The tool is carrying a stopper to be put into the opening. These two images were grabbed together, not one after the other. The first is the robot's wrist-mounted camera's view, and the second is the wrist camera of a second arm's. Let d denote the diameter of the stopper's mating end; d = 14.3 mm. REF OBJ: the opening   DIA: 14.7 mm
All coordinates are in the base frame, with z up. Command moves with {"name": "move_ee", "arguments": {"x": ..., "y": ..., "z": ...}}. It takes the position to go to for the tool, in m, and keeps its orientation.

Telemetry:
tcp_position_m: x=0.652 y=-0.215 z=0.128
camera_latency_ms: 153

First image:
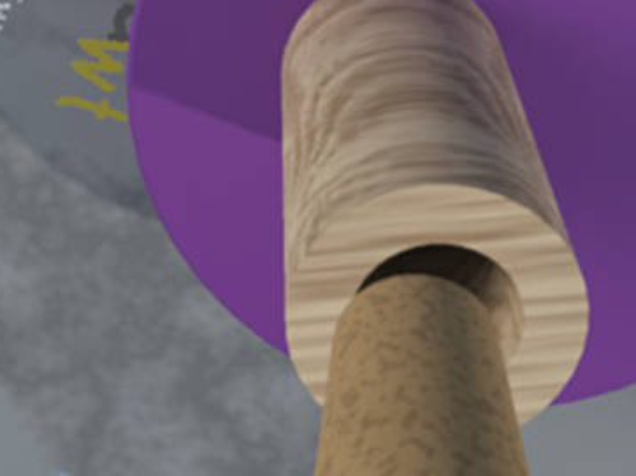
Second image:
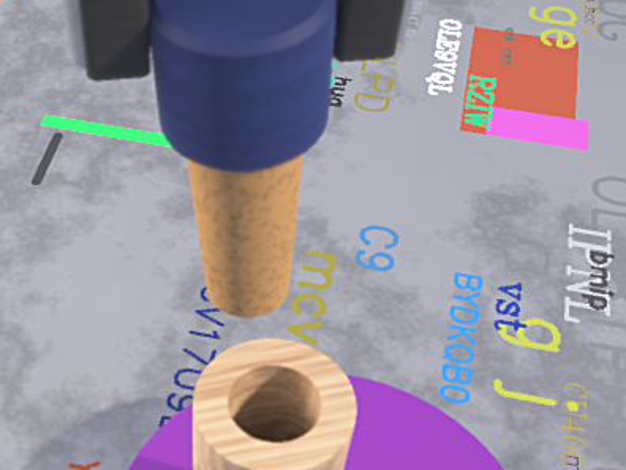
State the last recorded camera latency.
153 ms
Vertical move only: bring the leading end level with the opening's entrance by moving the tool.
{"name": "move_ee", "arguments": {"x": 0.652, "y": -0.215, "z": 0.111}}
